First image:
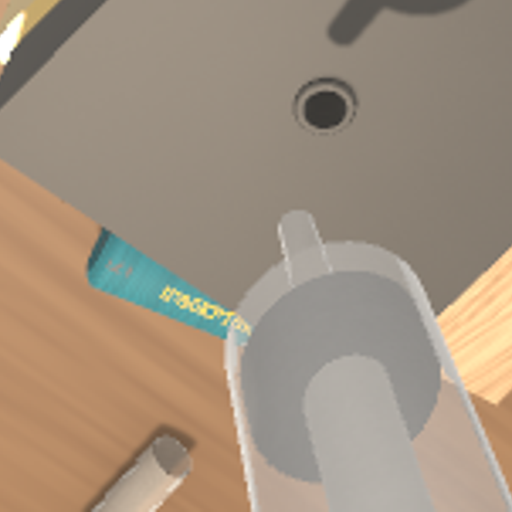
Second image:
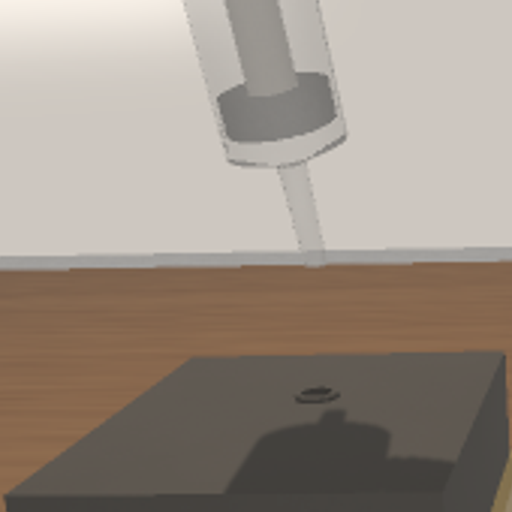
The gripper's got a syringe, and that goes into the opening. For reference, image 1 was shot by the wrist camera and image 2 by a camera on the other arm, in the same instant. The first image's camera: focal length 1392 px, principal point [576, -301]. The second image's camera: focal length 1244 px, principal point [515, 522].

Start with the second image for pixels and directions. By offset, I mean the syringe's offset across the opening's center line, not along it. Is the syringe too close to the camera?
No.

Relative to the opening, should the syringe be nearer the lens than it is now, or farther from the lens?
Nearer

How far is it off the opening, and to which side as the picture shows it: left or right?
2.4 mm to the right

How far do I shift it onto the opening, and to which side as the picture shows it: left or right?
2.4 mm to the left

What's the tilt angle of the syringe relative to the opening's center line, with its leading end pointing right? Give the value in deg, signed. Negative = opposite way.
7.6

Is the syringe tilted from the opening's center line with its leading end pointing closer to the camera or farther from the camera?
Farther

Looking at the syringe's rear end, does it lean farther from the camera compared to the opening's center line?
No

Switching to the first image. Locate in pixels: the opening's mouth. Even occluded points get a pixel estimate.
[325, 109]

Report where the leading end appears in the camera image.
[295, 225]

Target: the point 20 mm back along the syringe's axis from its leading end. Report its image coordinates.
[325, 325]

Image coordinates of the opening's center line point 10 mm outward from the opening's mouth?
[322, 154]

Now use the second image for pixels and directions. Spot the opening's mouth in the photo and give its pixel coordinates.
[316, 391]

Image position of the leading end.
[316, 264]

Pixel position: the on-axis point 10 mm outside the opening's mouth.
[311, 339]

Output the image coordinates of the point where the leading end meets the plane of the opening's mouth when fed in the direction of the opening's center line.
[329, 388]

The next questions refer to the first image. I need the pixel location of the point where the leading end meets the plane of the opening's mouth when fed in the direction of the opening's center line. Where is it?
[304, 112]
